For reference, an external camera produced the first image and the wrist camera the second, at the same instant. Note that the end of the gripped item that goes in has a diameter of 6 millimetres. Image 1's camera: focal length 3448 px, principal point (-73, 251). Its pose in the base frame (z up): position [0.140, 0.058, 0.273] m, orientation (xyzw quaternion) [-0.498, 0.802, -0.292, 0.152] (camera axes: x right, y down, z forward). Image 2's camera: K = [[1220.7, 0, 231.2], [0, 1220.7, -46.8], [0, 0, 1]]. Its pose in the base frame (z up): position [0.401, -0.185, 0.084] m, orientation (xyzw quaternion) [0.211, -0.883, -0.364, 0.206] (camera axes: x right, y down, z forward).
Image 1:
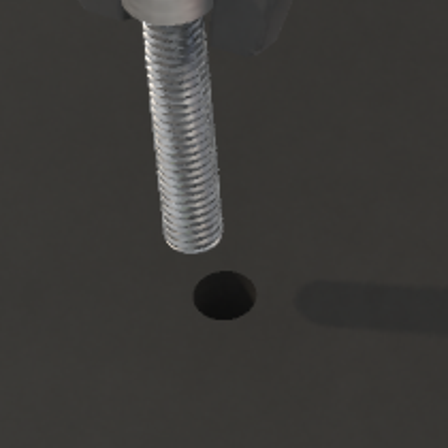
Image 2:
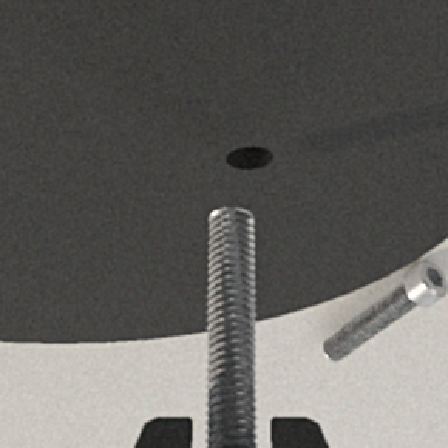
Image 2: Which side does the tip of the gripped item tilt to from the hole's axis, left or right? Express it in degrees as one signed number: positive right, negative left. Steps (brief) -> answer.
Tip at (231, 217)
20 mm back along its center line: (231, 365)
If it were straight, that would be at (241, 371)
The difference has a component of 9.4 px left
At about 8.44 px/mm, that's 9.4 / 8.44 = 1.1 mm
Its rear end leans asin(1.1 / 20) = 3° that way, so its tip points right
Final answer: 3
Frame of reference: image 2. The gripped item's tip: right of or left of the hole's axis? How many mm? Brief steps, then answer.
Tip at (231, 217), hole at (249, 158)
Gap along the axis ≈ 8.3 mm
Pushed straight in, it lands at (228, 159)
Its miss has a component of 21.9 px left
Scale that way ≈ 7.5 px/mm
Offset = 21.9 / 7.5 = 2.9 mm
Final answer: 2.9 mm left
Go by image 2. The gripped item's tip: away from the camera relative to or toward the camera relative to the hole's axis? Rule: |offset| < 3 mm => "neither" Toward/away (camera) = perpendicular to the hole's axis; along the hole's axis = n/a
neither
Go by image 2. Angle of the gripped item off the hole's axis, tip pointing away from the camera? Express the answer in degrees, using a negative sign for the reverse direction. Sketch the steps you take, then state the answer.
Tip at (231, 217)
20 mm back along its center line: (231, 365)
If it were straight, that would be at (241, 371)
The difference has a component of 5.2 px toward the camera
At about 2.96 px/mm, that's 5.2 / 2.96 = 1.8 mm
Its rear end leans asin(1.8 / 20) = 5° that way, so its tip points away from the camera
Final answer: 5
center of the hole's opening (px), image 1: (224, 295)
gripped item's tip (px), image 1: (193, 234)
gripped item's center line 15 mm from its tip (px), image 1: (183, 123)
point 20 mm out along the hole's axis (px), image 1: (214, 166)
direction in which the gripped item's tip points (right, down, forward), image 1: [0.12, 0.71, 0.69]
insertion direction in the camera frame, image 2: [-0.06, -0.78, 0.62]
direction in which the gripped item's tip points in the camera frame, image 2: [0.00, -0.73, 0.68]
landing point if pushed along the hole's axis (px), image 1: (198, 287)
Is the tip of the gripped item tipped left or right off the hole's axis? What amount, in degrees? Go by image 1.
0°
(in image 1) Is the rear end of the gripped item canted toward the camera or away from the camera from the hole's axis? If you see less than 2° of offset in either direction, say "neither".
away
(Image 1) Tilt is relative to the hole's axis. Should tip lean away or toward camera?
away
